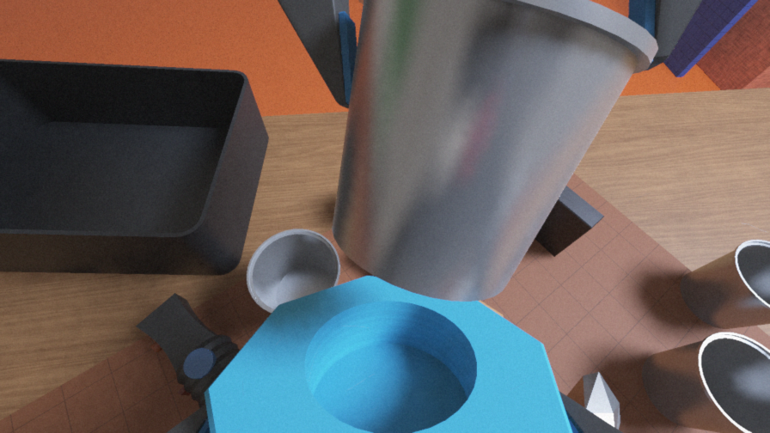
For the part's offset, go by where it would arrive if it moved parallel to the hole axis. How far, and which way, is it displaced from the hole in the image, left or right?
6.7 mm right
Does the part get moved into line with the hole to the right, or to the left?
left
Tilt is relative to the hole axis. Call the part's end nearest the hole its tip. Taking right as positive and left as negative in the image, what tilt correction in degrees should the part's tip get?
14°
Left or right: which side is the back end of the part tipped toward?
Right
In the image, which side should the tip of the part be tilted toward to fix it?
Right
